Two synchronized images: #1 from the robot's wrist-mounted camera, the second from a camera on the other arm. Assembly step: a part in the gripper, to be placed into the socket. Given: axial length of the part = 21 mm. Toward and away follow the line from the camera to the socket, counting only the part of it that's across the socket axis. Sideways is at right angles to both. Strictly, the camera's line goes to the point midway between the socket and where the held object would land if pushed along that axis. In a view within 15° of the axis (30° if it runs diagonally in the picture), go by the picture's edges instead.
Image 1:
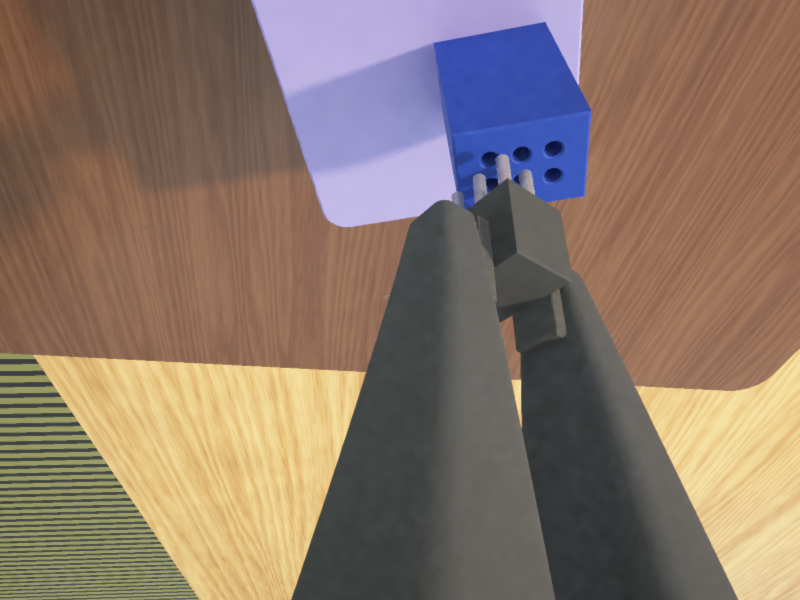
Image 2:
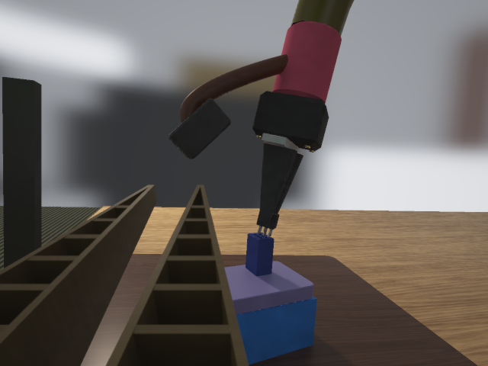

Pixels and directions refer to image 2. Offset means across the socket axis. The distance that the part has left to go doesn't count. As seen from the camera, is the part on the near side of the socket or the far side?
near
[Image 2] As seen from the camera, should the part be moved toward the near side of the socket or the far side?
far
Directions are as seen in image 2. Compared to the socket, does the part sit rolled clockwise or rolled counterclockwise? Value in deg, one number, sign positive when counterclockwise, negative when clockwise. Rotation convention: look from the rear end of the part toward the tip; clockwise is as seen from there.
43.1
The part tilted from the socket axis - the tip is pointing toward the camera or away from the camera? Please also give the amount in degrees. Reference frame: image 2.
0.9° toward
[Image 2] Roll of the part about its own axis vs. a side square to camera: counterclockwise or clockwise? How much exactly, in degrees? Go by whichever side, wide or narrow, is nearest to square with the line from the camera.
Can't tell exactly from this view: probably between 33.0° clockwise and 2.0° counterclockwise. A closer look or another angle would help.
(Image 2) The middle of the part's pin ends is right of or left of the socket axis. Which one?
Right
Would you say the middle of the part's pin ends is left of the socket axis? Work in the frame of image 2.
No
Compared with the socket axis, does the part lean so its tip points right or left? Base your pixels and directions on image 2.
Left
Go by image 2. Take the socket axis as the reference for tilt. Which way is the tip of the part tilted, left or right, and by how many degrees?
Left, 9.9 degrees
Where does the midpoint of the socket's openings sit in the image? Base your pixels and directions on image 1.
(521, 168)
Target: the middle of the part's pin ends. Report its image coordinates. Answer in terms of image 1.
(490, 185)
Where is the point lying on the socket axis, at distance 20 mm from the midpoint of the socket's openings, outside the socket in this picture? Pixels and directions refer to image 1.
(548, 250)
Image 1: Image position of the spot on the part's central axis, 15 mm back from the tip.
(498, 259)
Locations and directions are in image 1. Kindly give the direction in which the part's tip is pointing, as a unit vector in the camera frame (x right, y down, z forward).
[0.01, -0.83, 0.55]
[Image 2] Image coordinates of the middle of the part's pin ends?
(264, 234)
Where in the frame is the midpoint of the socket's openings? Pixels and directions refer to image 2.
(260, 235)
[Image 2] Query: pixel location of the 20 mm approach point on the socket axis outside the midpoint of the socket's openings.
(262, 214)
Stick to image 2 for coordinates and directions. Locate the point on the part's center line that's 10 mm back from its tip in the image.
(266, 224)
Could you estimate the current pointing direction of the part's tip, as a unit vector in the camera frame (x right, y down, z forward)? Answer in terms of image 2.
[-0.23, 0.97, 0.08]
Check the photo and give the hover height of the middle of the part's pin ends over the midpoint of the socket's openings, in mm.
3
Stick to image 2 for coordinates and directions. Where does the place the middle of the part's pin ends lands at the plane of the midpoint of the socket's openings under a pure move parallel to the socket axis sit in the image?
(263, 237)
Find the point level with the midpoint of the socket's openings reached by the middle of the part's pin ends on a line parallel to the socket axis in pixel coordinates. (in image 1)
(488, 175)
